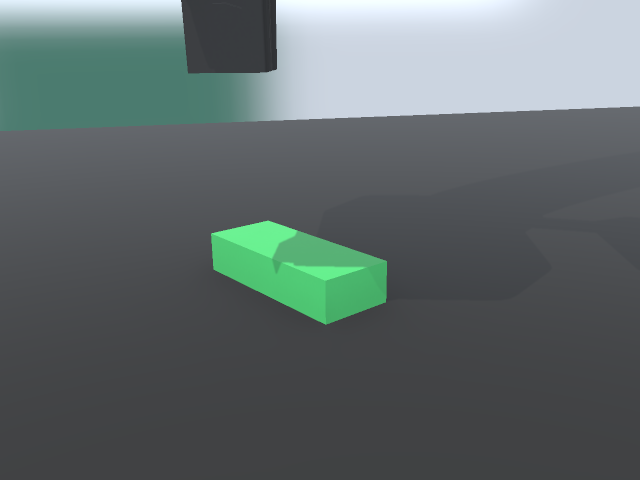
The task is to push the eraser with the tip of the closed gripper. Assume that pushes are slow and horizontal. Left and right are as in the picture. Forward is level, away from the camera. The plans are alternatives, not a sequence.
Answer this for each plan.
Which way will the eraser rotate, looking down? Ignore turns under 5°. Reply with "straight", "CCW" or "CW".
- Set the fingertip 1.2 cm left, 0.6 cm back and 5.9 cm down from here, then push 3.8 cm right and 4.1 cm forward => CCW
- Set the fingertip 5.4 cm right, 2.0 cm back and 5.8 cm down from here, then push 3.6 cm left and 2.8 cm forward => CW
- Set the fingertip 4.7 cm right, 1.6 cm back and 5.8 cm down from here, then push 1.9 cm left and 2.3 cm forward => straight
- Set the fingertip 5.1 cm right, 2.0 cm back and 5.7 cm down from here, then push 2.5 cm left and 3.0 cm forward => straight
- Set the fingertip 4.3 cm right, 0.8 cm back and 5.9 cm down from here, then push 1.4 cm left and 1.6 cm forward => straight
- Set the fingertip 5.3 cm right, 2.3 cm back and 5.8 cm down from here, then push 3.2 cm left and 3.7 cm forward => straight
